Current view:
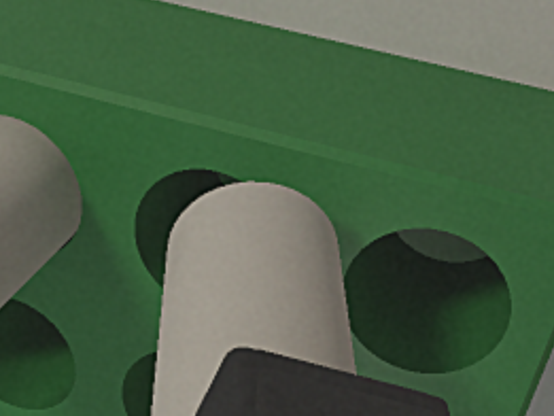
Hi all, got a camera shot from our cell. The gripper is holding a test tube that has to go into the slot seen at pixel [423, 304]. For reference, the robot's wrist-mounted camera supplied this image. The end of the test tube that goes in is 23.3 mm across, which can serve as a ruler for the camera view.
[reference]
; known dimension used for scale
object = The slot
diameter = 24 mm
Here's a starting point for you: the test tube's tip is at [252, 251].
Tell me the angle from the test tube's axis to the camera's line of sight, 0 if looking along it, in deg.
35°
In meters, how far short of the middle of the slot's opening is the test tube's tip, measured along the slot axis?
0.0083 m
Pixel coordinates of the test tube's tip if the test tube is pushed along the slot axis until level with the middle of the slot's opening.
[269, 224]
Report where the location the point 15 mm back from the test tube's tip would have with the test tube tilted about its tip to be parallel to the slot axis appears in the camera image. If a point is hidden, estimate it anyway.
[217, 306]
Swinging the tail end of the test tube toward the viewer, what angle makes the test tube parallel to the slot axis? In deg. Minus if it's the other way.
1
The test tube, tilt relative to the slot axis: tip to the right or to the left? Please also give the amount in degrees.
Left, 19°
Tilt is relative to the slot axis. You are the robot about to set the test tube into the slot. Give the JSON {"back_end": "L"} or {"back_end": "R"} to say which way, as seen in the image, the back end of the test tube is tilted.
{"back_end": "R"}
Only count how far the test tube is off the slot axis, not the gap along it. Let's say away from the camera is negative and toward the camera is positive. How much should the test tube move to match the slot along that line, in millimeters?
-1.7 mm
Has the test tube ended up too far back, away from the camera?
No
